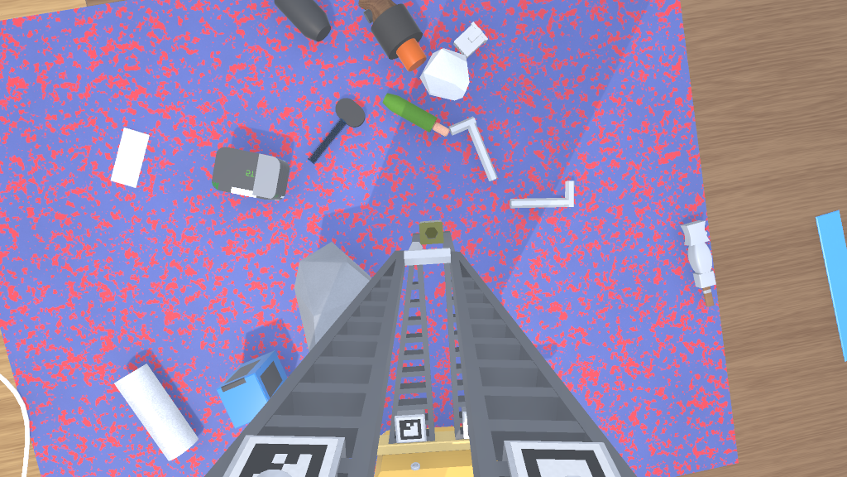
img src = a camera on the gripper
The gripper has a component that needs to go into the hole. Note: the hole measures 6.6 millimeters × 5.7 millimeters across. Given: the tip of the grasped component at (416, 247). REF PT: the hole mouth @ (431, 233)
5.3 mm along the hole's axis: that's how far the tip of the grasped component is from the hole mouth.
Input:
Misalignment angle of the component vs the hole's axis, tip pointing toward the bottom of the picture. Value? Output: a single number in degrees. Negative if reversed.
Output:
0
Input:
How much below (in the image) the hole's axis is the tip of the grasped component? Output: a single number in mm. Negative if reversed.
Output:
+6.5
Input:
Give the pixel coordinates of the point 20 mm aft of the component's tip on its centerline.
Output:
(414, 251)
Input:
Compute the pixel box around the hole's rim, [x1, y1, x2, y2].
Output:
[425, 227, 437, 239]
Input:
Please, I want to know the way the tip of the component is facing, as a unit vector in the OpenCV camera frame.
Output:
[0.01, -0.08, 1.00]
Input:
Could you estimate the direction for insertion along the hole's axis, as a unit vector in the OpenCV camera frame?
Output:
[0.01, -0.08, 1.00]
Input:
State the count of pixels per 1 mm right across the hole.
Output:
2.0
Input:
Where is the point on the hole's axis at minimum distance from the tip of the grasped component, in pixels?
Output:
(431, 233)
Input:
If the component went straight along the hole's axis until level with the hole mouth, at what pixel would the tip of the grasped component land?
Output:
(416, 246)
